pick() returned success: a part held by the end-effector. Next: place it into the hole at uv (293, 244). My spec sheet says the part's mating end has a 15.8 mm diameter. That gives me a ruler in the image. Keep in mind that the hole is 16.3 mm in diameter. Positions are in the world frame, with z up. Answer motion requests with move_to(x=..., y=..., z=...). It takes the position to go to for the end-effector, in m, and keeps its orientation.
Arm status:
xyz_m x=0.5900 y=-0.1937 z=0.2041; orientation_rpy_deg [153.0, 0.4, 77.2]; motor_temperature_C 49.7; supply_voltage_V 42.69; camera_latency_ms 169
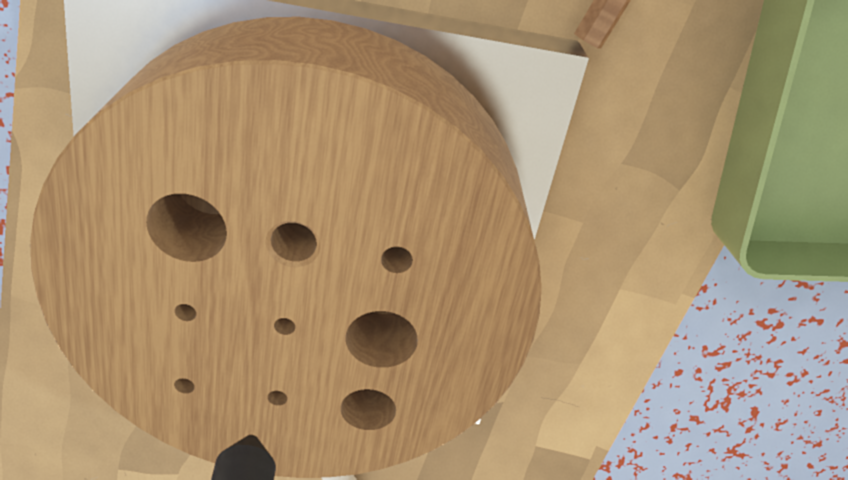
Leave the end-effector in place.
move_to(x=0.5900, y=-0.1937, z=0.2041)
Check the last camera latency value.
169 ms
